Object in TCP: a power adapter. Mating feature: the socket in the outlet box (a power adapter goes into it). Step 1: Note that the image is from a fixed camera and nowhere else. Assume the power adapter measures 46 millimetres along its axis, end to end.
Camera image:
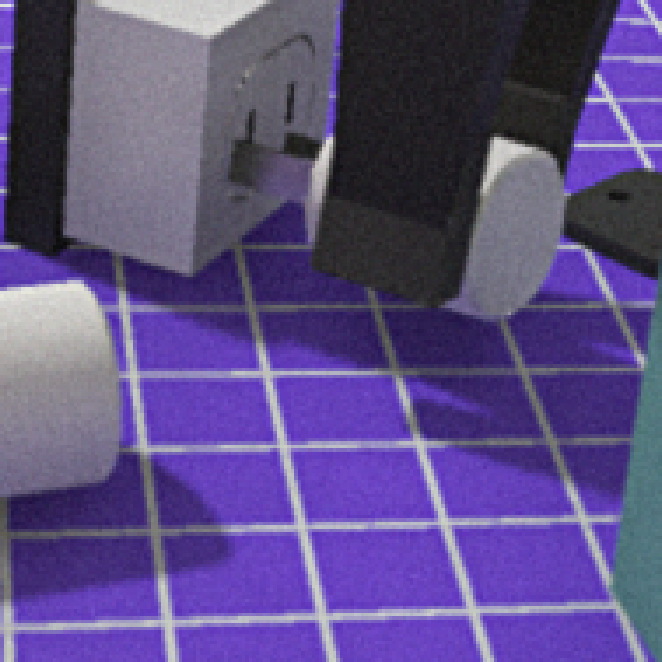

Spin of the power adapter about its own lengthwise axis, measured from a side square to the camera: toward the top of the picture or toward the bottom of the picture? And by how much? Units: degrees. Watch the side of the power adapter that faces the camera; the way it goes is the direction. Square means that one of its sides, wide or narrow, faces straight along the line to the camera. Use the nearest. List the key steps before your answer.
Across its tip, its midline runs from (255, 175) to (261, 134)
Square to the camera, that would run from (252, 174) to (265, 134)
So it's rolled about 16° toward the bottom of the picture
Answer: down, 16 deg
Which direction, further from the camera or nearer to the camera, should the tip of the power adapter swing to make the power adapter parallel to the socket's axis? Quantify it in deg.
nearer, 11 deg
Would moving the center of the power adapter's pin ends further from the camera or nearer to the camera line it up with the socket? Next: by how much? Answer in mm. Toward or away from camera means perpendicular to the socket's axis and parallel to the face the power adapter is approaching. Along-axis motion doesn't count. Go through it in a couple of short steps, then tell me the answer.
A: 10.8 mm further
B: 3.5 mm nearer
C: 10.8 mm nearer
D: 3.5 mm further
Tip at (258, 154), socket at (270, 117)
Gap along the axis ≈ 1.5 mm
Pushed straight in, it lands at (249, 151)
Its miss has a component of 9.5 px nearer to the camera
Scale that way ≈ 2.7 px/mm
Offset = 9.5 / 2.7 = 3.5 mm
Answer: D
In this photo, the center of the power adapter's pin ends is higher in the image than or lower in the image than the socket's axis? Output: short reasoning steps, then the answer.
Tip at (258, 154), socket at (270, 117)
Gap along the axis ≈ 1.5 mm
Pushed straight in, it lands at (249, 151)
Its miss has a component of 39.4 px toward the bottom of the picture
Scale that way ≈ 6.71 px/mm
Offset = 39.4 / 6.71 = 5.9 mm
Answer: lower
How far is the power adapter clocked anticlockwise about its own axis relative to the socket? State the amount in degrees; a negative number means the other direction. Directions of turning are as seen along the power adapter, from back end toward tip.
-13
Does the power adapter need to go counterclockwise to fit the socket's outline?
Yes
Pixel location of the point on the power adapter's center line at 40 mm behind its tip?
(482, 225)
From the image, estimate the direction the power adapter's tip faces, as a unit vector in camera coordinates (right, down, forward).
[-0.85, -0.21, 0.49]
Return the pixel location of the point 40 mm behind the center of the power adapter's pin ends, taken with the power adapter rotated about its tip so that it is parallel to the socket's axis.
(503, 229)
